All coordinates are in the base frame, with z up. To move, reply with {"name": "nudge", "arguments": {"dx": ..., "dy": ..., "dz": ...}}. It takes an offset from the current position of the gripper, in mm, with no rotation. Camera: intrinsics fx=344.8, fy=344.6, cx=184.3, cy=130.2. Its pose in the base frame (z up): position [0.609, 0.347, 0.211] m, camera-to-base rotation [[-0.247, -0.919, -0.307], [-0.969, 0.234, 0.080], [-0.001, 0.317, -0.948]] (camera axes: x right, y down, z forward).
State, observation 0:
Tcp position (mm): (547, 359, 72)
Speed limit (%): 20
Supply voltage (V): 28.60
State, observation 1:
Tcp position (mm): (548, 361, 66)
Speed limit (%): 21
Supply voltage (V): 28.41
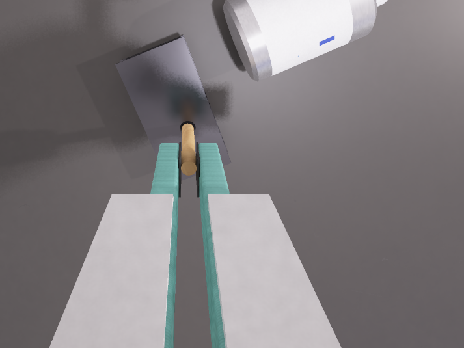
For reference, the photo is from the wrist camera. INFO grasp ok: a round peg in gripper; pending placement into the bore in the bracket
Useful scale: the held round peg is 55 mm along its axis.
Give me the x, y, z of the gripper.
(548, 361, 66)

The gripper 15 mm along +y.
{"name": "nudge", "arguments": {"dx": 0, "dy": 15, "dz": 0}}

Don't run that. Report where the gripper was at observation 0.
(547, 359, 72)

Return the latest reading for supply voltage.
28.41 V
